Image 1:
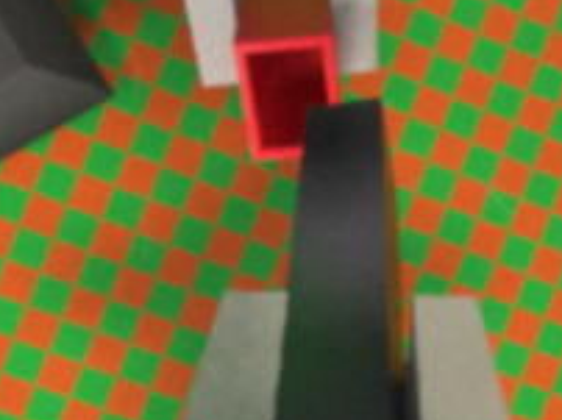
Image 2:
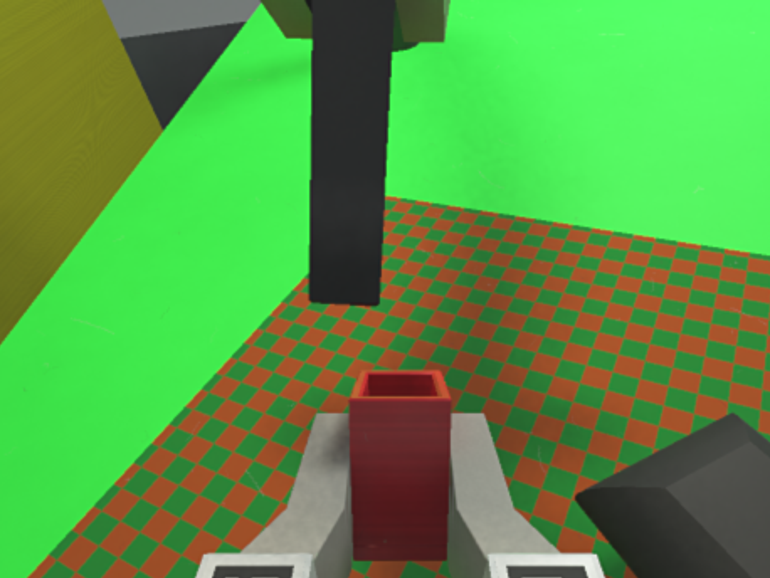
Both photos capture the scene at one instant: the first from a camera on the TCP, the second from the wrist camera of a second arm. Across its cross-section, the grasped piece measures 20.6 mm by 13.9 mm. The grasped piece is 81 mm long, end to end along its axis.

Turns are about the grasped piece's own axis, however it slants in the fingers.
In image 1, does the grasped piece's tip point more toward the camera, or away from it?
Away
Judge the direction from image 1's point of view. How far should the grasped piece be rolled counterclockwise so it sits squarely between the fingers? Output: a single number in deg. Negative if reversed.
-11
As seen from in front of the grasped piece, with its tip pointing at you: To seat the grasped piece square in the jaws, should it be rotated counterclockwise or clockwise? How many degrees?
11° counterclockwise
